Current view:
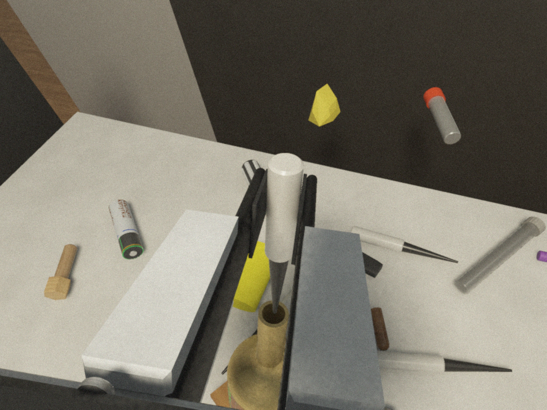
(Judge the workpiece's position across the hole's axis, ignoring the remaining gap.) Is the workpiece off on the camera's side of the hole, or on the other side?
the camera's side
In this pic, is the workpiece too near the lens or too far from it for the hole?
Too near
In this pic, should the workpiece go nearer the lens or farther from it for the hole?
Farther
